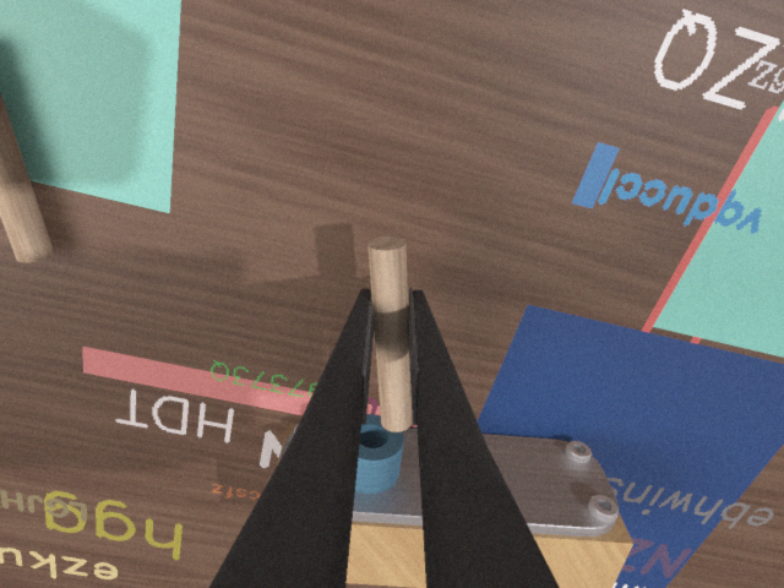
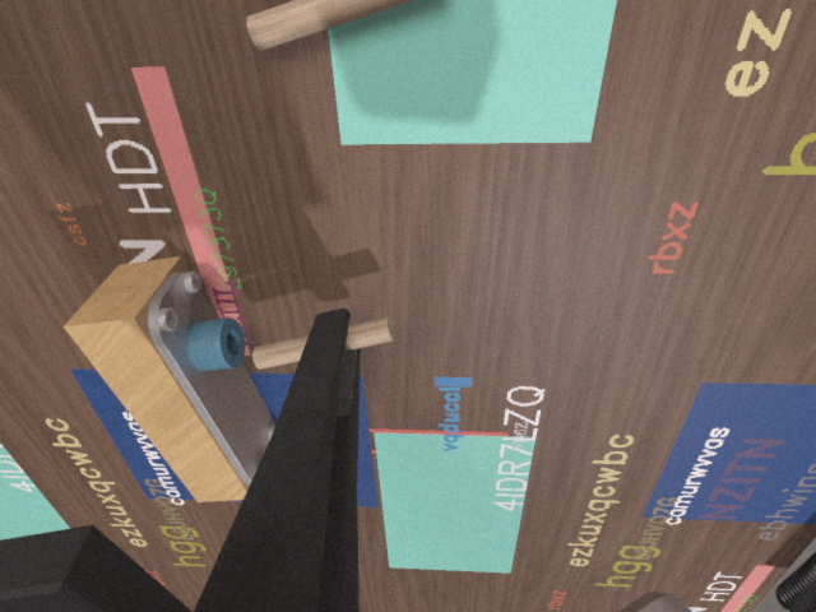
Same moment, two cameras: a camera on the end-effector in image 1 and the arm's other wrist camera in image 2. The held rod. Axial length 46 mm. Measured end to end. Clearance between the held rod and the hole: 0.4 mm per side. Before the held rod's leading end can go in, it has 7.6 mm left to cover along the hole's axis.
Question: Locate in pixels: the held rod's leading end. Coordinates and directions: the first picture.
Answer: (396, 420)
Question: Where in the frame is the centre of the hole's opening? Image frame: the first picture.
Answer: (372, 436)
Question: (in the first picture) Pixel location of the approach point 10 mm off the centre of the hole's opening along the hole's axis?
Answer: (375, 404)
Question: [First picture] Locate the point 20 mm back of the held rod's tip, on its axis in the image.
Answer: (392, 351)
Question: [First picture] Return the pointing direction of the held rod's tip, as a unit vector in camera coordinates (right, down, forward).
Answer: [0.05, 0.89, 0.46]
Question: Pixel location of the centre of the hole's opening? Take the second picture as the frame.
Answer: (233, 342)
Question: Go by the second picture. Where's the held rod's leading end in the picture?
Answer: (259, 357)
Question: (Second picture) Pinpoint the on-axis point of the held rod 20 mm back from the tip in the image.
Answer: (315, 345)
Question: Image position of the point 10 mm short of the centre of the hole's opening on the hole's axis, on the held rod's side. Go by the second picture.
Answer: (262, 339)
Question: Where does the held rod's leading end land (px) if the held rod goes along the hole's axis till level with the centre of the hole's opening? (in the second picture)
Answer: (237, 360)
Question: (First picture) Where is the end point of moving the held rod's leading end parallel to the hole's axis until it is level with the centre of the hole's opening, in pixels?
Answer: (393, 444)
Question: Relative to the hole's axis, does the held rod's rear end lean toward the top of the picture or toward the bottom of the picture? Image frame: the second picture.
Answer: up
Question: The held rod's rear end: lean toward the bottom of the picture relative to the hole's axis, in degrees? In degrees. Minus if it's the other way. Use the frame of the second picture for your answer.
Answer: -6.1
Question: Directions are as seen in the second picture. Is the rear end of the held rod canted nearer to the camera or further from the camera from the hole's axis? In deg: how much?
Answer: 5.4° nearer
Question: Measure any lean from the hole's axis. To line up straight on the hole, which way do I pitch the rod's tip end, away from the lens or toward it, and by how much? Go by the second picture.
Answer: Toward the lens, 5.4°
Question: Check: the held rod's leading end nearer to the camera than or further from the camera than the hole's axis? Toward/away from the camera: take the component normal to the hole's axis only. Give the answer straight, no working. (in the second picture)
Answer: further
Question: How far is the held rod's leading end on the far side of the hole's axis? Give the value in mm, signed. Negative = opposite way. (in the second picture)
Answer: 2
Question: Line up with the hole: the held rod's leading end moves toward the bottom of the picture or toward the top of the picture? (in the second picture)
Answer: up
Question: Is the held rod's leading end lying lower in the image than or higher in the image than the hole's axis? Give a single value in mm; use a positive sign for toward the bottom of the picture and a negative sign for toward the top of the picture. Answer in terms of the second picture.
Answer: 6
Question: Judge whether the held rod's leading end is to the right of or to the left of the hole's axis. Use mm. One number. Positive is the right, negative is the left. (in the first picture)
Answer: 6
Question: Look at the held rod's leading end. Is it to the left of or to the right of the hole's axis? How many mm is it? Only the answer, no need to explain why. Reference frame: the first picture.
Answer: 6 mm right
